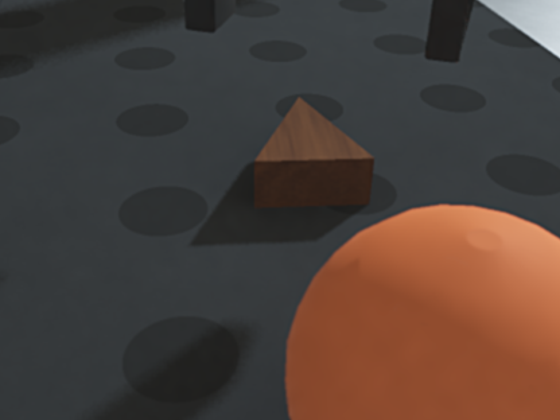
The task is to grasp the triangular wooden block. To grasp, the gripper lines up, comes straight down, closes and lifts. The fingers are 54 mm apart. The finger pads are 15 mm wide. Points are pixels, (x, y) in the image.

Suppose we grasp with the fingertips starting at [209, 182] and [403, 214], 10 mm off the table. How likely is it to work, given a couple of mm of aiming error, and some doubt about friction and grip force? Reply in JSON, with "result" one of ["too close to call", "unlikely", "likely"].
{"result": "too close to call"}
